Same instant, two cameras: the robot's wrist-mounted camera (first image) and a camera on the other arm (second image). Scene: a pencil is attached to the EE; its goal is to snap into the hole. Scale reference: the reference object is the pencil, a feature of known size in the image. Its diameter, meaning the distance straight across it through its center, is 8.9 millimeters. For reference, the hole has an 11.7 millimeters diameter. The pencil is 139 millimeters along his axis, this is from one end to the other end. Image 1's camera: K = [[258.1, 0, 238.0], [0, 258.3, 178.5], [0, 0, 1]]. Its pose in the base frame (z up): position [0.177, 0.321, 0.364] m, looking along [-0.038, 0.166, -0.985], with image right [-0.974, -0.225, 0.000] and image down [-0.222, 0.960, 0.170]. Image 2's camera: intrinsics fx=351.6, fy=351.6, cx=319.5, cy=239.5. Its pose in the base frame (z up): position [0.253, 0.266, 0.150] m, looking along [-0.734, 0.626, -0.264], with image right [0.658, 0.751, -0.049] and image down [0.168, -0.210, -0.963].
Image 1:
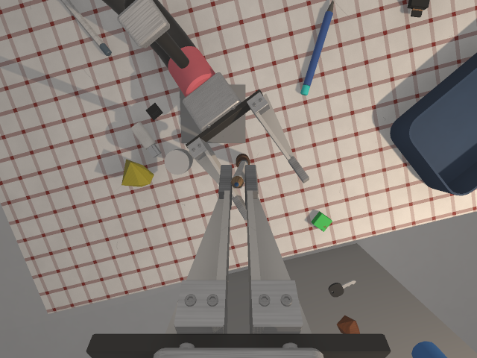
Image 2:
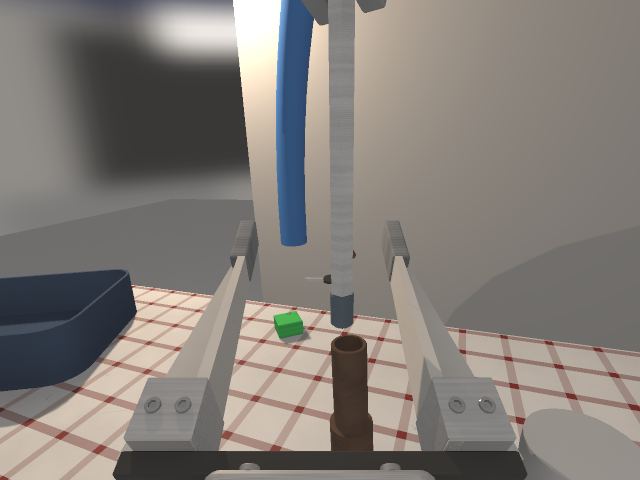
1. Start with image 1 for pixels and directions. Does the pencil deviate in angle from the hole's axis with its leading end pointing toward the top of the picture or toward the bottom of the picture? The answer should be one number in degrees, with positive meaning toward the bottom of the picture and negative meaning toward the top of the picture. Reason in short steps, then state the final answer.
Leading end at (243, 163)
50 mm back along its center line: (242, 168)
If it were straight, that would be at (245, 169)
The difference has a component of 1.3 px toward the top of the picture
At about 1.1 px/mm, that's 1.3 / 1.1 = 1.2 mm
Its back end leans asin(1.2 / 50) = 1° that way, so its leading end points toward the bottom of the picture
Answer: 1

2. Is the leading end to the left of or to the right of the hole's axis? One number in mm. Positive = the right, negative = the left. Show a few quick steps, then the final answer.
Leading end at (243, 163), hole at (243, 166)
Gap along the axis ≈ 10.7 mm
Pushed straight in, it lands at (243, 162)
Its miss has a component of 0.2 px to the right
Scale that way ≈ 0.88 px/mm
Offset = 0.2 / 0.88 = 0.2 mm
Answer: 0.2

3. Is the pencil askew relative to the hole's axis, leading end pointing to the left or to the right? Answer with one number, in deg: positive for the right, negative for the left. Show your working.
Leading end at (243, 163)
50 mm back along its center line: (242, 168)
If it were straight, that would be at (245, 169)
The difference has a component of 2.9 px to the left
At about 1.11 px/mm, that's 2.9 / 1.11 = 2.6 mm
Its back end leans asin(2.6 / 50) = 3° that way, so its leading end points to the right
Answer: 3

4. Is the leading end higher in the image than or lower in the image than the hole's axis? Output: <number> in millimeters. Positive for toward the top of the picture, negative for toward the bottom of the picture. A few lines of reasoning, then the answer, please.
Leading end at (243, 163), hole at (243, 166)
Gap along the axis ≈ 10.7 mm
Pushed straight in, it lands at (243, 162)
Its miss has a component of 3.6 px toward the top of the picture
Scale that way ≈ 0.88 px/mm
Offset = 3.6 / 0.88 = 4.1 mm
Answer: 4.1
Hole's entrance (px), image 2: (348, 343)
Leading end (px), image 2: (341, 323)
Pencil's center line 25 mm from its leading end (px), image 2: (341, 263)
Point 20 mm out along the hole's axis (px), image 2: (347, 297)
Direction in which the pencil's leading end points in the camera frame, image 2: [0.02, 0.95, 0.31]
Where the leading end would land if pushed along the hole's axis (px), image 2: (342, 348)
